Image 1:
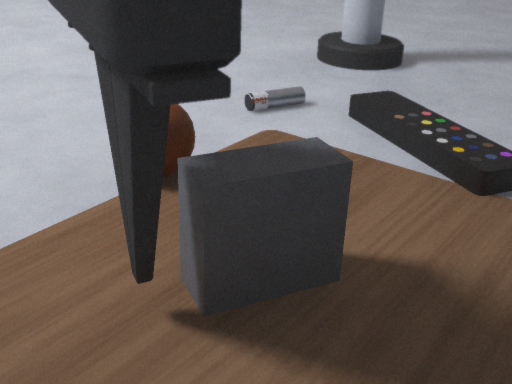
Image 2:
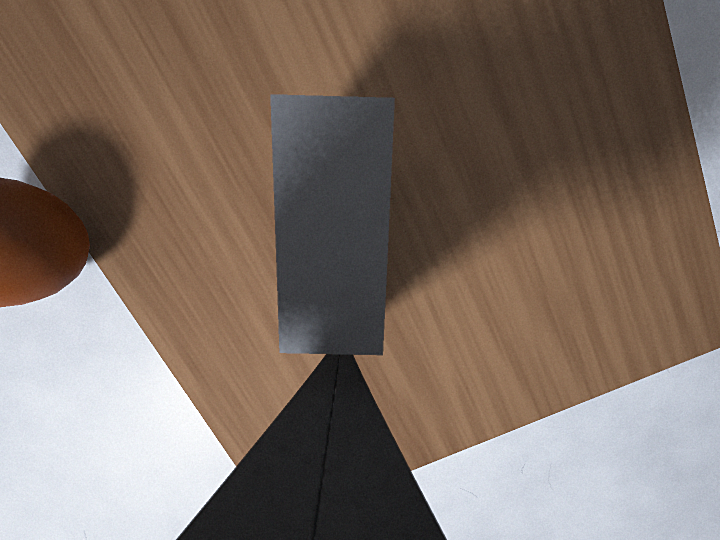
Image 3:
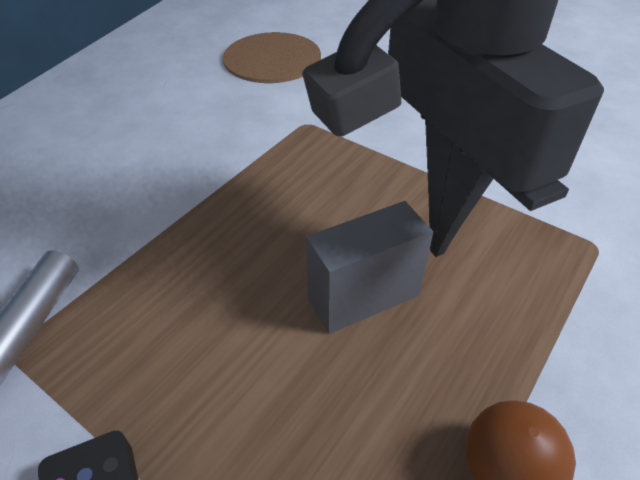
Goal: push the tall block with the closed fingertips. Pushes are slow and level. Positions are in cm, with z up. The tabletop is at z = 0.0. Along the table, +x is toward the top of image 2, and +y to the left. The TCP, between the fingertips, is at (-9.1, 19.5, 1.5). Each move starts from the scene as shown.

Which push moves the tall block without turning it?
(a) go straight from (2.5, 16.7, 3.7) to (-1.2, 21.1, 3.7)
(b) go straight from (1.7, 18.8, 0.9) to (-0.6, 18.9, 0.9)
(b)

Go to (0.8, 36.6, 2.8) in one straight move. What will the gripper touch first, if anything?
The ball
